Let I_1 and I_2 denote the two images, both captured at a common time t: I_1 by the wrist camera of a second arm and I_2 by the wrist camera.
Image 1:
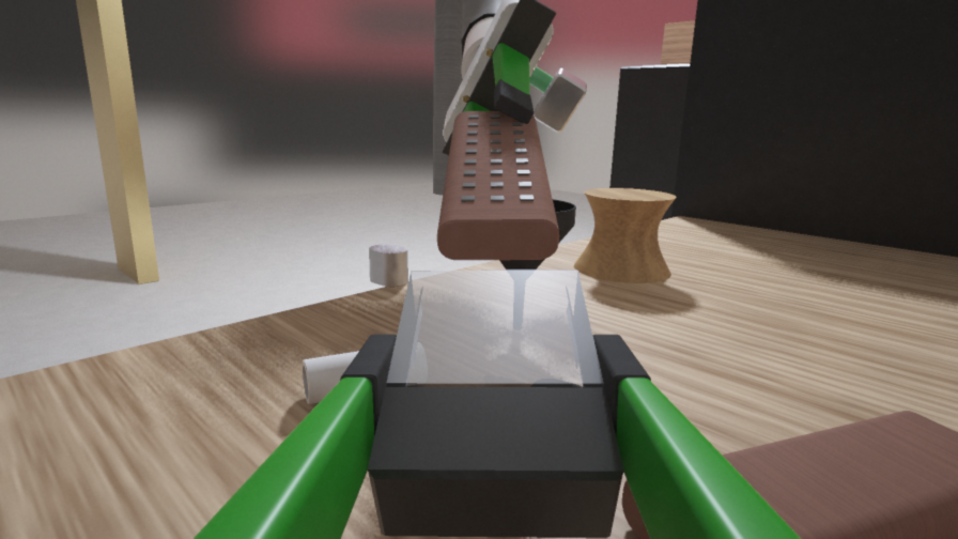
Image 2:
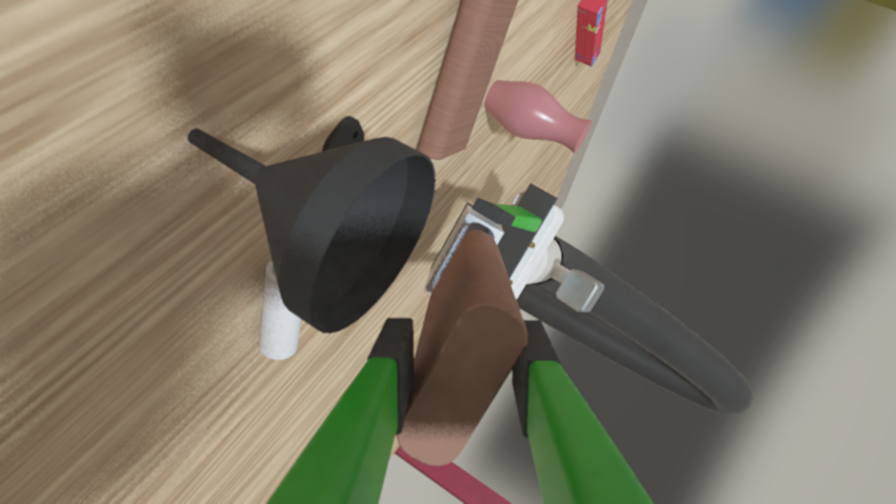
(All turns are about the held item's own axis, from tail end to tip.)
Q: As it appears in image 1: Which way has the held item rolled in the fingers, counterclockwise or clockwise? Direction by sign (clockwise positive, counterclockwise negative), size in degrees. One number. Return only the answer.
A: -29
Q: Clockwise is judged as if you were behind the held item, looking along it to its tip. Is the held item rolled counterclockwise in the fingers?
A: no
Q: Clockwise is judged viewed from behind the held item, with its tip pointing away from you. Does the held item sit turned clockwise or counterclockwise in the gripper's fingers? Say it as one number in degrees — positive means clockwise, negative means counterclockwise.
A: 29
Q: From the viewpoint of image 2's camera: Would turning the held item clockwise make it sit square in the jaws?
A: no
